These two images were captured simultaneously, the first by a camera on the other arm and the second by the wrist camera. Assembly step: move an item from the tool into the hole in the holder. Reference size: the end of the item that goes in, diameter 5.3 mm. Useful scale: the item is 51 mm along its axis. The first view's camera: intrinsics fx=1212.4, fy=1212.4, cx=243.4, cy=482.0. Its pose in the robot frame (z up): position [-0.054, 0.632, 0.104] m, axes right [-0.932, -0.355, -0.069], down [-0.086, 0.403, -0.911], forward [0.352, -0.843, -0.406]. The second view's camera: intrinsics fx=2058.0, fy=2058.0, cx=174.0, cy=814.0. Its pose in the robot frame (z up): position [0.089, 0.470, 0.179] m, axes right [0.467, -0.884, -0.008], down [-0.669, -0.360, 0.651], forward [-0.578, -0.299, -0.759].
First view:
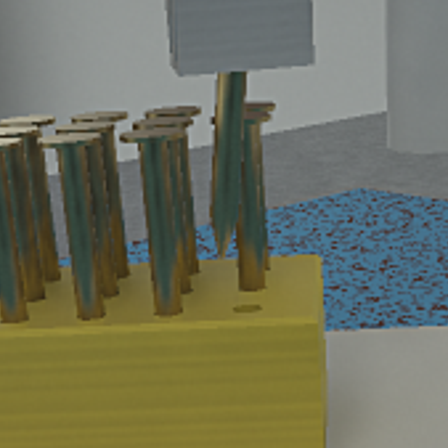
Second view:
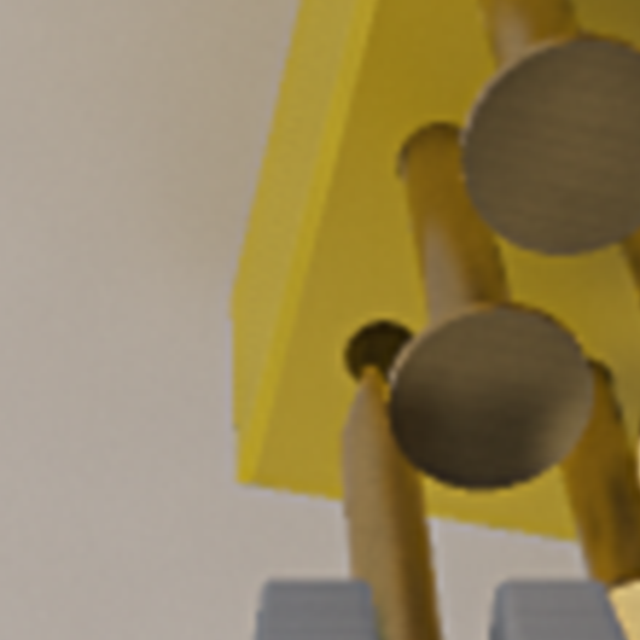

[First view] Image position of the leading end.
[221, 259]

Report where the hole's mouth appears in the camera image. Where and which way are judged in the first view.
[247, 308]

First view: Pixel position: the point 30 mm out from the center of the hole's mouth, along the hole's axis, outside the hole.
[236, 148]

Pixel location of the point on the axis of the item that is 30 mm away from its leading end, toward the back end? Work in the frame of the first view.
[231, 91]

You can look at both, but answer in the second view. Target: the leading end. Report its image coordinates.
[370, 370]

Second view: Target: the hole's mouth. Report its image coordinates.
[381, 355]

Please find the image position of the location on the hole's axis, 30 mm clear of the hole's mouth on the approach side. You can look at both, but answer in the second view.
[414, 582]

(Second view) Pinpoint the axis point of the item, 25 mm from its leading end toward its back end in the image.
[396, 616]

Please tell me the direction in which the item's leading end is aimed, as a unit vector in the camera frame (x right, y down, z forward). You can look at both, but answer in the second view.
[0.00, -0.75, 0.67]

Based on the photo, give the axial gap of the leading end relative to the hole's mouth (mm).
10.4 mm

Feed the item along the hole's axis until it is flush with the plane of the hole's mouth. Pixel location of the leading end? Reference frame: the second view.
[361, 301]

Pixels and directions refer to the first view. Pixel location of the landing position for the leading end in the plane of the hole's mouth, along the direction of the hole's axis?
[225, 313]

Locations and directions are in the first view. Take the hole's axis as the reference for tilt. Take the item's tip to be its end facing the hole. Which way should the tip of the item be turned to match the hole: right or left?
Right

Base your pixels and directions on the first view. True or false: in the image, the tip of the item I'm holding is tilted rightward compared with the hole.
False

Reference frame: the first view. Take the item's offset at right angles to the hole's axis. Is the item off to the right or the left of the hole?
It's off to the left.

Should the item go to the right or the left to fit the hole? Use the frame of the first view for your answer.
It should go to the right.

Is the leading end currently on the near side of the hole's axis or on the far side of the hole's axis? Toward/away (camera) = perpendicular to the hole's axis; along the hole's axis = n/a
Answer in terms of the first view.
Near side

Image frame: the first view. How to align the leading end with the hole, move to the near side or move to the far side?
Far side

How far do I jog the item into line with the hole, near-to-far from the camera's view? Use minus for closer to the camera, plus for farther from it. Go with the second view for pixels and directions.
+4.6 mm
